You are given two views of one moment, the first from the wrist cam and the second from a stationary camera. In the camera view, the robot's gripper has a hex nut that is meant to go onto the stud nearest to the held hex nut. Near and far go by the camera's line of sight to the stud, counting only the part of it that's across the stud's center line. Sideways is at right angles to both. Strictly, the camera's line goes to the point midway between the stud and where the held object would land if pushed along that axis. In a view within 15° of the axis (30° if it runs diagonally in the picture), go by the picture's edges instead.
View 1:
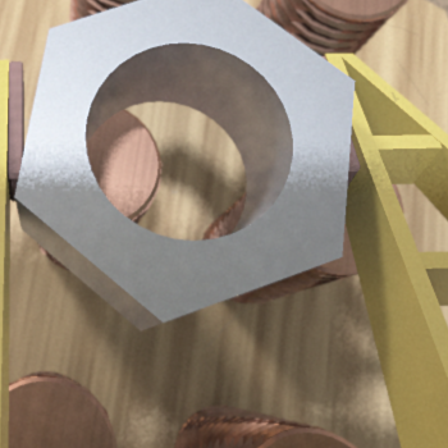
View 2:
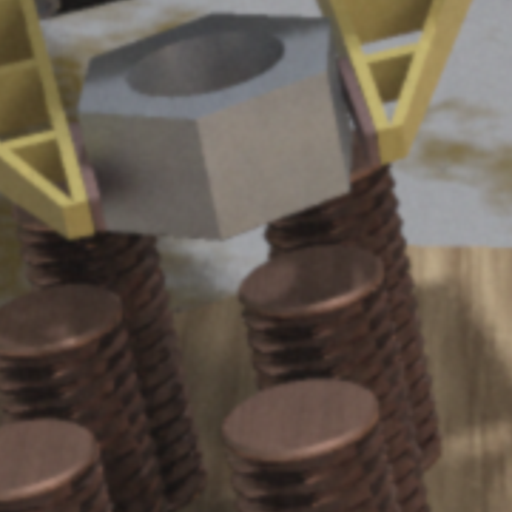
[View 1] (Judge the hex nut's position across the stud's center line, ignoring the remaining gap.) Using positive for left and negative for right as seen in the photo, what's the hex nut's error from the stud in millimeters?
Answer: -9.2 mm
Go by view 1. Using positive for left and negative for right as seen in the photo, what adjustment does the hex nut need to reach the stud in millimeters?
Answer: +9.2 mm
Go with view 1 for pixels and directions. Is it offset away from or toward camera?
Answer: Toward
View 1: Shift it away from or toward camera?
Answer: Away
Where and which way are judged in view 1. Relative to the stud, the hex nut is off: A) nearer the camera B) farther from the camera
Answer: A
